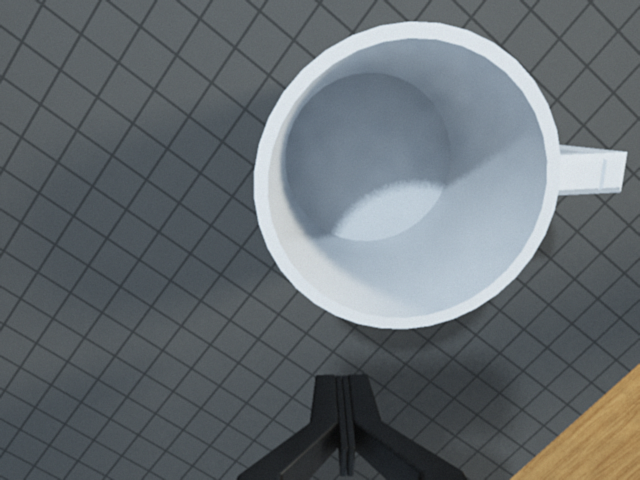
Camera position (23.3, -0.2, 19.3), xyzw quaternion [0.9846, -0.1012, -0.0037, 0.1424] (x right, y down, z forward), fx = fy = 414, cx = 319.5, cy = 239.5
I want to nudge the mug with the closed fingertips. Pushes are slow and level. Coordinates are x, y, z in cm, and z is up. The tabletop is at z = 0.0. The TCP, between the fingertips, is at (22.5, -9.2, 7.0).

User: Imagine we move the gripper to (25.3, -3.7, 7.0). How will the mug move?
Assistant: It slides along with almost no turn.

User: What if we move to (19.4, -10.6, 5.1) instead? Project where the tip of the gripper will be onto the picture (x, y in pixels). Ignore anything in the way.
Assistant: (270, 402)

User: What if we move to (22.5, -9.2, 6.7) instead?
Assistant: (340, 383)
